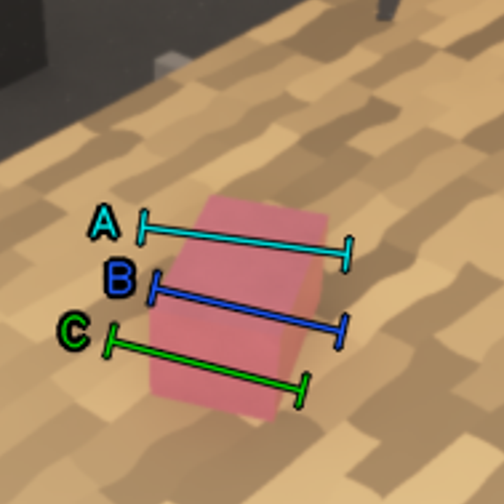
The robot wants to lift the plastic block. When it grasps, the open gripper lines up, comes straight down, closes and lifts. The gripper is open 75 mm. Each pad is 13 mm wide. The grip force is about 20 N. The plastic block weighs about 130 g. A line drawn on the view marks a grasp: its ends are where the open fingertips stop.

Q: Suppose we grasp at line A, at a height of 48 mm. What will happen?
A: The fingers miss it, and close on air.
